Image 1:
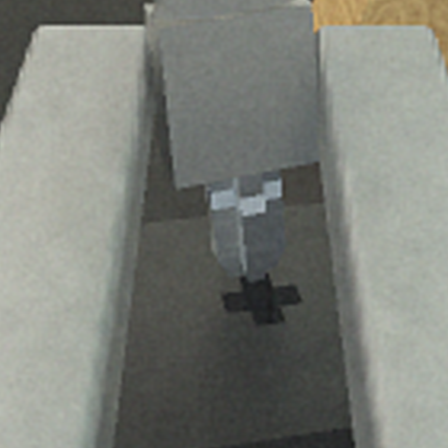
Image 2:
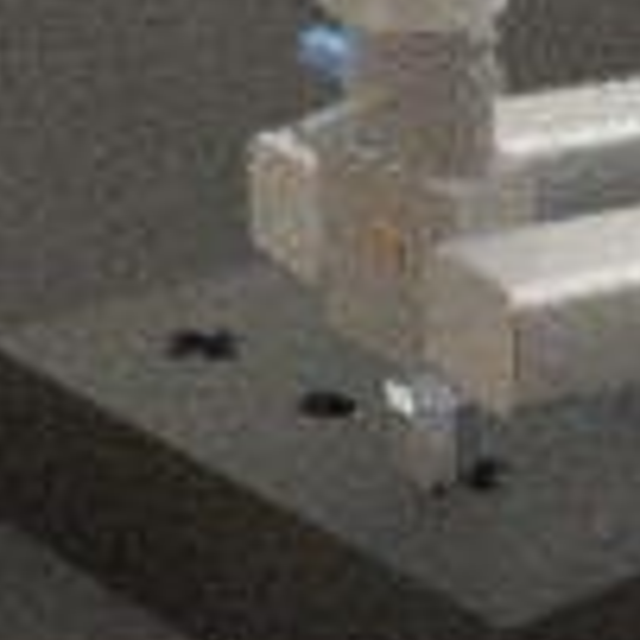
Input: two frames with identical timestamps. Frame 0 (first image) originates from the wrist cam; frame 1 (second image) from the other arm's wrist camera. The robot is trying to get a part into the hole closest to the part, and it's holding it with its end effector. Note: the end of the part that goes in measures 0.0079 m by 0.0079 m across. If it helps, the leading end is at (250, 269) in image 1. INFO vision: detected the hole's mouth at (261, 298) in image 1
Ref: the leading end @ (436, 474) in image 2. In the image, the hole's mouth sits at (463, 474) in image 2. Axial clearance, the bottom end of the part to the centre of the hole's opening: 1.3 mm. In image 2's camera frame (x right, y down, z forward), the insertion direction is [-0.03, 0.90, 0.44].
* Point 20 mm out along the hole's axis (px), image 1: (263, 140)

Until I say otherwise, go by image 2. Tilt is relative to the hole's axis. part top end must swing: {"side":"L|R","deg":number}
{"side":"R","deg":3}

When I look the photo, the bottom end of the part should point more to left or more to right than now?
left

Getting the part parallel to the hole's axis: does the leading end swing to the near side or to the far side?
Near side

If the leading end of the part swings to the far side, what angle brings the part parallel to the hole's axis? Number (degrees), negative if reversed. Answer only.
-8

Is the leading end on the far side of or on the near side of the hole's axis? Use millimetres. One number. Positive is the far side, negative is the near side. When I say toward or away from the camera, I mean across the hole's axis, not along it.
-3

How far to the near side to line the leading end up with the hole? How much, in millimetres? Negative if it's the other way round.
-3
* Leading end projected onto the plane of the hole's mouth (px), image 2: (436, 487)
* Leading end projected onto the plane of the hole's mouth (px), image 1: (250, 278)
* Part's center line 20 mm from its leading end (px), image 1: (235, 103)

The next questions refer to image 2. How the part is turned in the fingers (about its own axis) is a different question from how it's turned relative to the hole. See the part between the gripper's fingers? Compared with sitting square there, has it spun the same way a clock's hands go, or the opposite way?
It has spun the opposite way to a clock's hands, by 14°.

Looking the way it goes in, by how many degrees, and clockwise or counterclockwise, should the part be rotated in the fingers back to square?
It should be rotated 14° clockwise back to square.
